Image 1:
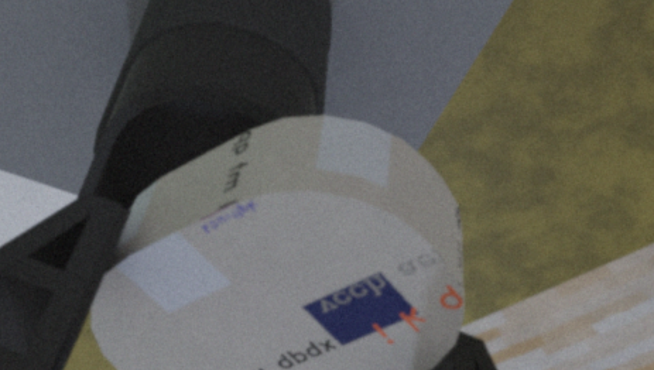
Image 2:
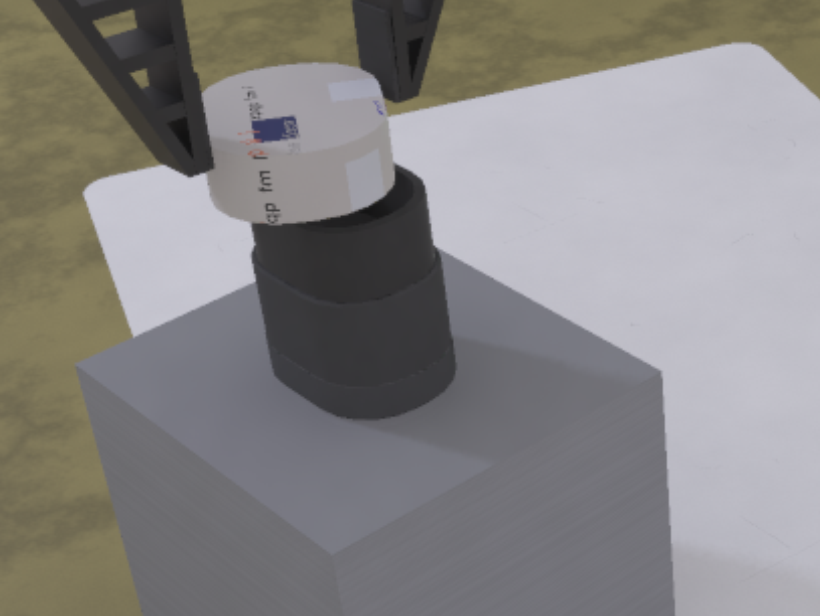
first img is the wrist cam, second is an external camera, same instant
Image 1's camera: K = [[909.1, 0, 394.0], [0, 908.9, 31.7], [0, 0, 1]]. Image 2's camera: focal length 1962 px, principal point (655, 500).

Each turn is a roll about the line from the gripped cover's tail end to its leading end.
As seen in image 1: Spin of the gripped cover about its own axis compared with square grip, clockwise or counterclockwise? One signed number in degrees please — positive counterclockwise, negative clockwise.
-30

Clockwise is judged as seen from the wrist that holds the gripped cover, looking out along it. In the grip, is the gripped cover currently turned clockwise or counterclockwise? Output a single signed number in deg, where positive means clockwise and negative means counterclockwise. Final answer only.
30

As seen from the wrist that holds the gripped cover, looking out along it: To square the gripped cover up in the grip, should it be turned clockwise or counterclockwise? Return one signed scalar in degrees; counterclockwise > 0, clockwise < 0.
30

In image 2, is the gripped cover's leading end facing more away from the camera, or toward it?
Away

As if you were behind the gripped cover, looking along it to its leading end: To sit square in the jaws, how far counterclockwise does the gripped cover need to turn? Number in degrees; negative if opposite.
30
